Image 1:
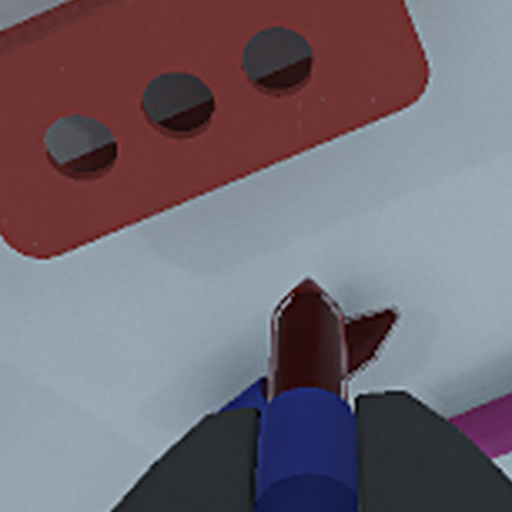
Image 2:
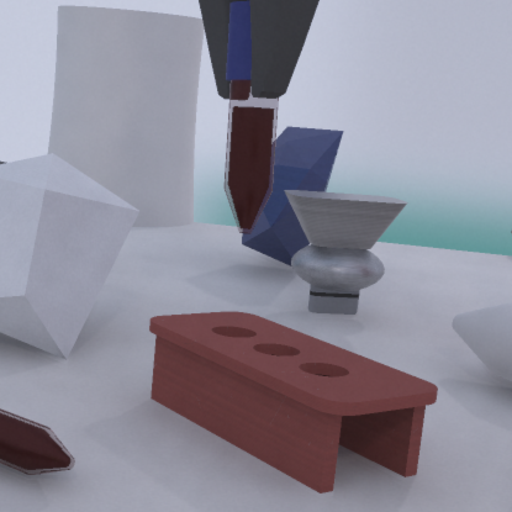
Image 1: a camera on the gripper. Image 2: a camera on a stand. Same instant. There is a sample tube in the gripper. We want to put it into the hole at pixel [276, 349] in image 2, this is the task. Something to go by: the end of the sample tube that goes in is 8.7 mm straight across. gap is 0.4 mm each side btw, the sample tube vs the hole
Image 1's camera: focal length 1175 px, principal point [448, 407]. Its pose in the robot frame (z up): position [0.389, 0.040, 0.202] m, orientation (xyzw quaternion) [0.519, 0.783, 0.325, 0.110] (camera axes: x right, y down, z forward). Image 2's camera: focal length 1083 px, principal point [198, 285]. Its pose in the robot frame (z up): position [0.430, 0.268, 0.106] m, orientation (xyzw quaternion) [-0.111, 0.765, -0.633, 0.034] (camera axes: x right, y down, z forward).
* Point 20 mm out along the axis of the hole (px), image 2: [287, 250]
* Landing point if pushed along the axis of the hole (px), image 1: [295, 187]
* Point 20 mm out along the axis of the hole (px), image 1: [177, 178]
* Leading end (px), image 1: [308, 285]
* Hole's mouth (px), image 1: [178, 106]
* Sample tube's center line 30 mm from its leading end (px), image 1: [308, 446]
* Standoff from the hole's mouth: 25.2 mm

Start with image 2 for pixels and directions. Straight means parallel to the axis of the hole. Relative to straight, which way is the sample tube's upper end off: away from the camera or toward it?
Its upper end is off away from the camera.

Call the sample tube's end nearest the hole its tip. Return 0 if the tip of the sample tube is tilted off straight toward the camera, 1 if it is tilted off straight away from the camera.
0
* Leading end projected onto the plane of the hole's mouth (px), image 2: [231, 368]
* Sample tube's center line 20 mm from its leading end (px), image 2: [252, 120]

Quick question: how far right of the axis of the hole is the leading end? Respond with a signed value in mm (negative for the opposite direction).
-8.1

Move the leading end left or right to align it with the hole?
Right

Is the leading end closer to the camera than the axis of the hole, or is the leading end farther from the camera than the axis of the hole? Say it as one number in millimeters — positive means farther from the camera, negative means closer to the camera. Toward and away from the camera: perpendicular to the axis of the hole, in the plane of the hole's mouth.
-17.7

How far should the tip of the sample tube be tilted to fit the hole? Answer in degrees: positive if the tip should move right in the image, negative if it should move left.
-2°
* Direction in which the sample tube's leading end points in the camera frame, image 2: [-0.06, 0.99, 0.13]
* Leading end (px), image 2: [245, 233]
